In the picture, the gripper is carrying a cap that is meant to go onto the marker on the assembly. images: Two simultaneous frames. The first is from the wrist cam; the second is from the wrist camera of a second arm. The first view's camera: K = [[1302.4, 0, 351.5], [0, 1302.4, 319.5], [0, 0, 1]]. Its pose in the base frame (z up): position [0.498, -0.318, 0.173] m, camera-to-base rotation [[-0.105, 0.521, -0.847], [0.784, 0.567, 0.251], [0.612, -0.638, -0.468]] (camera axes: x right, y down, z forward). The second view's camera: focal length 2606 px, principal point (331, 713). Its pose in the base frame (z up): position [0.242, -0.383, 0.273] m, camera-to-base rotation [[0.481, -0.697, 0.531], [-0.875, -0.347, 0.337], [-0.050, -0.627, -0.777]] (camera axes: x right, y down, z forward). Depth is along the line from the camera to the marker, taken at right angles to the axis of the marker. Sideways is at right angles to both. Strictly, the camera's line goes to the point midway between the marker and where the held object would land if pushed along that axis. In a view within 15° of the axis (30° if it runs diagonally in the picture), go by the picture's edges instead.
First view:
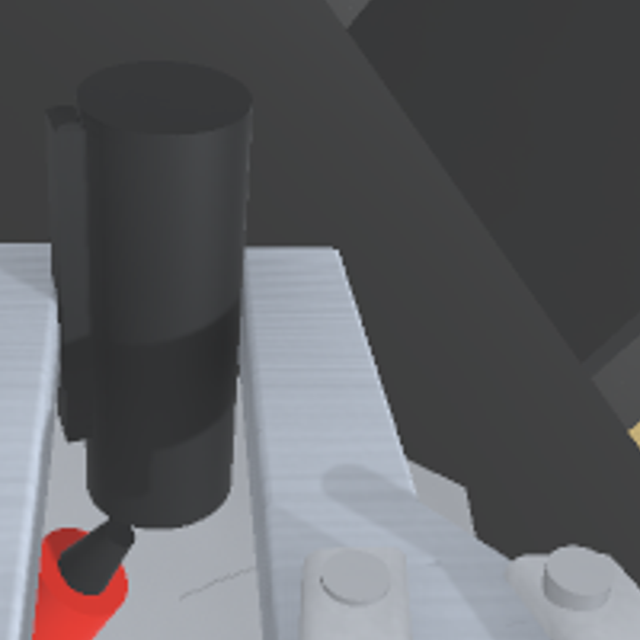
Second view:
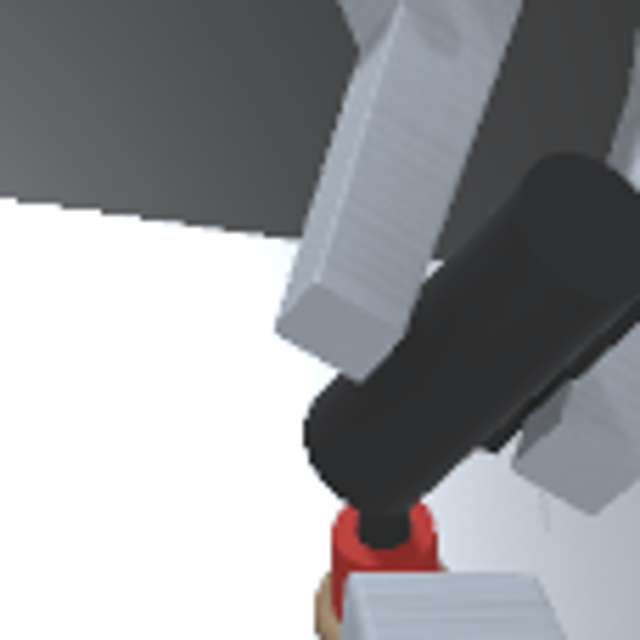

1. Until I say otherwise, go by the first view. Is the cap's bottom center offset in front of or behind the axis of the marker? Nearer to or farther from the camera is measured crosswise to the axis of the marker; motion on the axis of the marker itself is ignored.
Behind

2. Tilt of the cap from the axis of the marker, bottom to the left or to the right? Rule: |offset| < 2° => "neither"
Right

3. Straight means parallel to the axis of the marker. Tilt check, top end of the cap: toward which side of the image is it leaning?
Left
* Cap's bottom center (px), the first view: (159, 482)
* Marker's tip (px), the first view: (120, 532)
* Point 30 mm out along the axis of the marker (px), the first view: (295, 345)
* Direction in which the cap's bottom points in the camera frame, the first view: [-0.09, 0.83, 0.56]
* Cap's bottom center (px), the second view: (367, 449)
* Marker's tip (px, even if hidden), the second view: (381, 479)
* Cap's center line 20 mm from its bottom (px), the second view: (465, 351)
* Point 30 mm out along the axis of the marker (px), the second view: (369, 250)
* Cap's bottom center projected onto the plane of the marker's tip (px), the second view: (369, 494)
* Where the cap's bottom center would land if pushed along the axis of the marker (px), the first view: (126, 517)

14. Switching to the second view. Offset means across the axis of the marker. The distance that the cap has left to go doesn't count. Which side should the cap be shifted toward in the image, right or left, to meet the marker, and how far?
Right, 1 mm

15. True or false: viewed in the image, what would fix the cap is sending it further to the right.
True

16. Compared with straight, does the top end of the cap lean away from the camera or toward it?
toward
